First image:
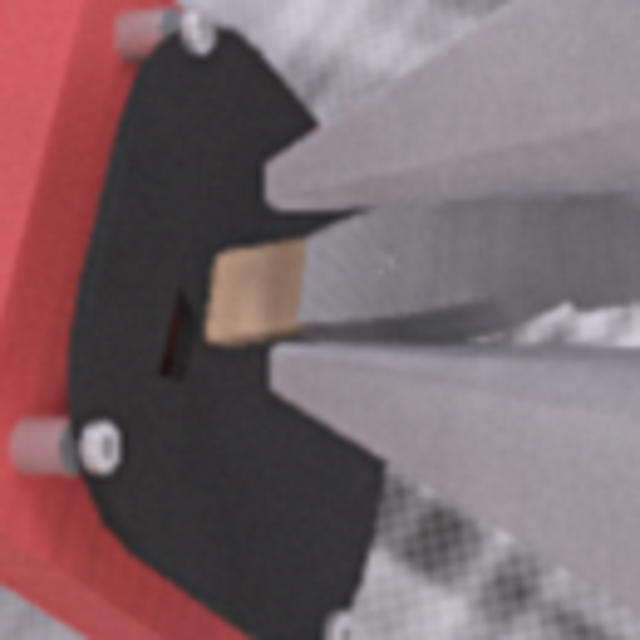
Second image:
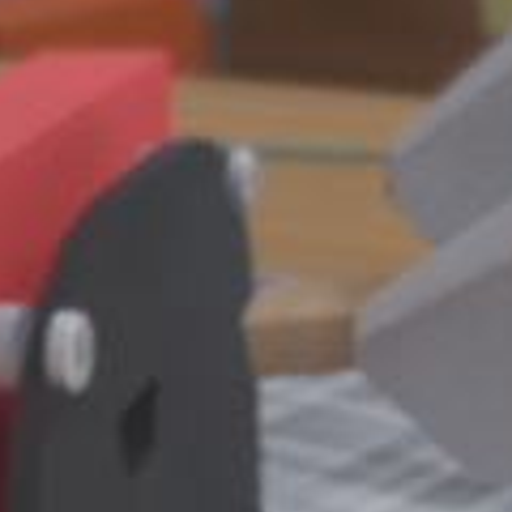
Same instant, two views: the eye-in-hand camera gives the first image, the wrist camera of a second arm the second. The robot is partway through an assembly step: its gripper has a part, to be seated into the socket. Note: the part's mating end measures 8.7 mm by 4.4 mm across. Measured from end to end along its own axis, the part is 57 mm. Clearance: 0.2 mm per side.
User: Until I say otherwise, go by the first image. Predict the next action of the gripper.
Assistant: Tilt the part's rear end 8° down in the image and 2° farther from the camera, pivoting on its tip. Move the part 3 mm down in the image and 6 mm farther from the camera. Then slide it straight in.
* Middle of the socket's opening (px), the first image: [180, 341]
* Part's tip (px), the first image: [223, 306]
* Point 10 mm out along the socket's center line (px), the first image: [277, 341]
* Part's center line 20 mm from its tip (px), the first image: [428, 272]
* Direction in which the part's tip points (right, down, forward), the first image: [-0.83, 0.15, 0.54]
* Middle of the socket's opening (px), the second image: [139, 431]
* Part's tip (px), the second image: [255, 334]
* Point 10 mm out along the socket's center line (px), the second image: [294, 437]
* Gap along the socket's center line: 8 mm
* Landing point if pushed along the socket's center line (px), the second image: [136, 330]
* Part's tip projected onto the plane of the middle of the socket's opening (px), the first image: [149, 307]
